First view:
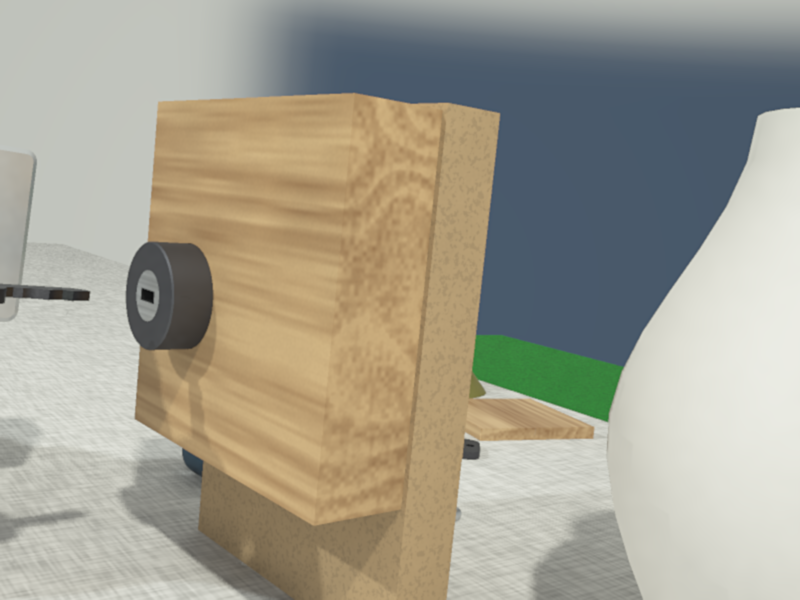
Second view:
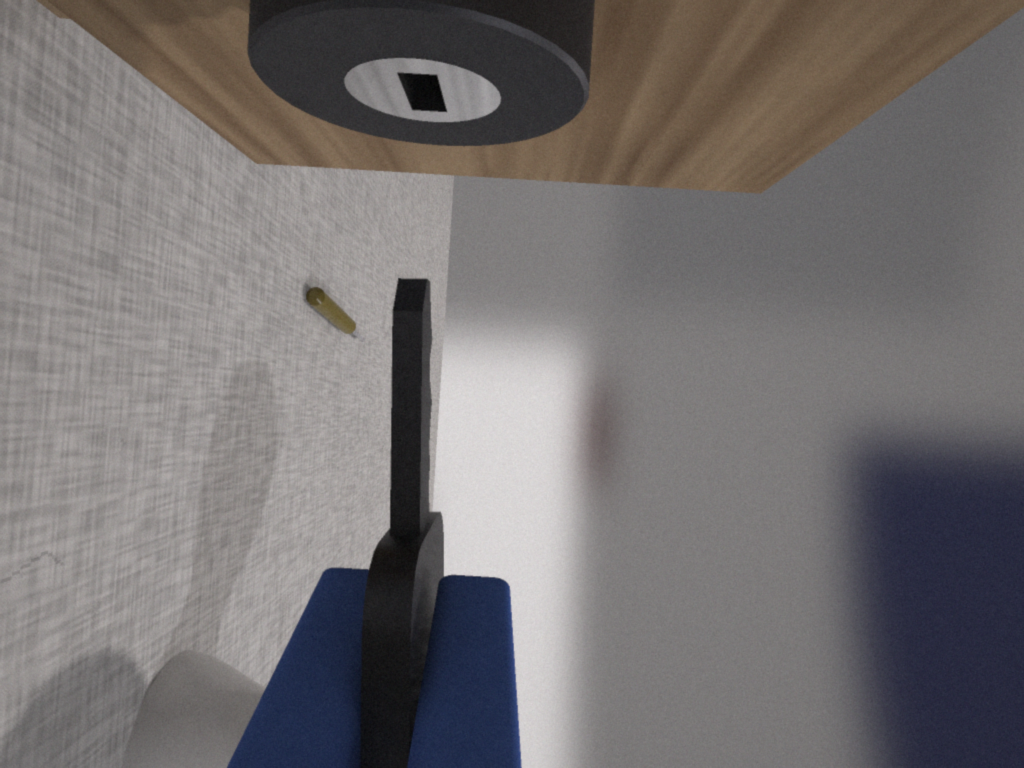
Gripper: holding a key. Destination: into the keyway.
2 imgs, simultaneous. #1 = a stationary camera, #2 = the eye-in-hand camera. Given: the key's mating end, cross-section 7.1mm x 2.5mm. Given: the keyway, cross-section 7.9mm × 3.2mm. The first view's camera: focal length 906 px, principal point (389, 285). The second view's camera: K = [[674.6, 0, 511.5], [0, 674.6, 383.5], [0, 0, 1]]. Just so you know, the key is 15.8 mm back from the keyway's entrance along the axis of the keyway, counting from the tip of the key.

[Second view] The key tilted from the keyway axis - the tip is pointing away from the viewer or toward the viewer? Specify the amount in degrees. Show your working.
Tip at (414, 280)
30 mm back along its center line: (410, 623)
If it were straight, that would be at (395, 622)
The difference has a component of 1.5 px toward the viewer
At about 4.39 px/mm, that's 1.5 / 4.39 = 0.3 mm
Its tail end leans asin(0.3 / 30) = 1° that way, so its tip points away from the viewer
Answer: 1 deg away
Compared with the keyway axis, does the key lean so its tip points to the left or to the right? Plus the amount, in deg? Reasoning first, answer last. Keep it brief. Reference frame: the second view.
Tip at (414, 280)
30 mm back along its center line: (410, 623)
If it were straight, that would be at (395, 622)
The difference has a component of 15.0 px to the right
At about 11.54 px/mm, that's 15.0 / 11.54 = 1.3 mm
Its tail end leans asin(1.3 / 30) = 2° that way, so its tip points to the left
Answer: 2 deg left
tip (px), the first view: (88, 295)
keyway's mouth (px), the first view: (147, 295)
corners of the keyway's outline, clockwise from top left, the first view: (141, 287), (154, 291), (153, 304), (140, 299)
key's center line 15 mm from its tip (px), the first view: (25, 292)
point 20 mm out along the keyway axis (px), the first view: (70, 295)
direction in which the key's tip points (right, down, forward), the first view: [0.76, 0.06, 0.64]
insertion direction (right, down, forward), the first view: [0.77, 0.02, 0.64]
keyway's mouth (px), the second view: (423, 93)
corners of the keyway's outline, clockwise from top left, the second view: (396, 71), (437, 74), (447, 111), (412, 109)
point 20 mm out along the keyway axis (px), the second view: (410, 328)
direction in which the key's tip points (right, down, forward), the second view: [0.02, -1.00, -0.02]
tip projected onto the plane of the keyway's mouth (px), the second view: (425, 96)
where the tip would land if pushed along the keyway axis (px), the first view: (148, 296)
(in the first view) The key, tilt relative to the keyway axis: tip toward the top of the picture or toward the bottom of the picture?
down
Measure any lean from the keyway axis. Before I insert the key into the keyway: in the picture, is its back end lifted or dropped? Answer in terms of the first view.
Lifted
